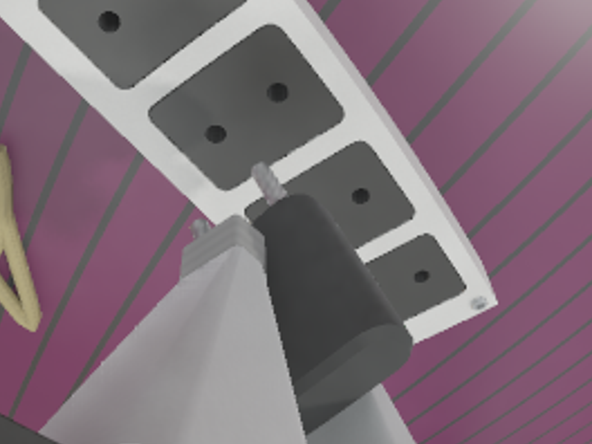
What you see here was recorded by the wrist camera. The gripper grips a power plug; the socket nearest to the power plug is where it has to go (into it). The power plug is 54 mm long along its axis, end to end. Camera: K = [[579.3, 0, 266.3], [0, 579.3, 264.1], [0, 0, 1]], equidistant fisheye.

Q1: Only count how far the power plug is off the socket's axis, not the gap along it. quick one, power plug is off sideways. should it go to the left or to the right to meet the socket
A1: to the right

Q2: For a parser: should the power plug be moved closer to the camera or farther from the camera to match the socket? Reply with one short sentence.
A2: It should be moved closer to the camera.

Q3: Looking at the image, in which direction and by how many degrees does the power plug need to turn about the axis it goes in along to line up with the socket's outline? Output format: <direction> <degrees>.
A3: clockwise 2

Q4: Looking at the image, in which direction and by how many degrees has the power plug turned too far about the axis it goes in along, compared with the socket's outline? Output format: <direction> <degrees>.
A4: counterclockwise 2

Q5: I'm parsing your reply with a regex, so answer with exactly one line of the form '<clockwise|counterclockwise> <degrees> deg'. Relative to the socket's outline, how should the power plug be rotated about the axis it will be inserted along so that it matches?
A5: clockwise 2 deg

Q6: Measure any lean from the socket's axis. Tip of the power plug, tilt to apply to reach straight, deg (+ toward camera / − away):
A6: -3°

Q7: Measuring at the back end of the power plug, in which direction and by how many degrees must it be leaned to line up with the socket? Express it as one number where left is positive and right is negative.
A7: +21°

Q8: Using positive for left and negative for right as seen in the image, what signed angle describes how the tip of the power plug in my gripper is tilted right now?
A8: 21°
